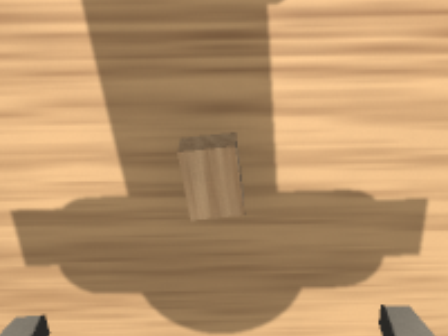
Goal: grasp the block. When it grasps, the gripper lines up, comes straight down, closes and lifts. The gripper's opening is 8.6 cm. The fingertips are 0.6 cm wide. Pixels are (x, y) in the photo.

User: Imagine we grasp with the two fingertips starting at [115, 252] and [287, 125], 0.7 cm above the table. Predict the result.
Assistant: It's held firmly, and lifts cleanly.
